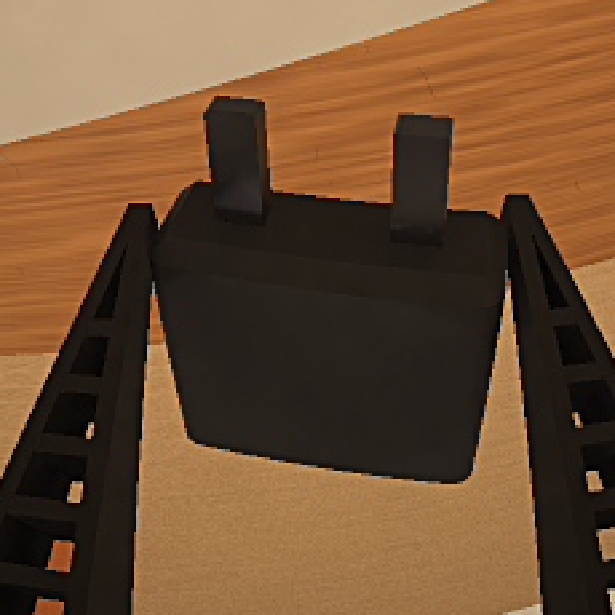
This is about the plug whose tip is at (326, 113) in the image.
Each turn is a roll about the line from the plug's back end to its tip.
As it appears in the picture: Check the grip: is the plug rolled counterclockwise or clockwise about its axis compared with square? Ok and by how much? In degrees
13 degrees clockwise

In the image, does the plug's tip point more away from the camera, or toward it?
toward
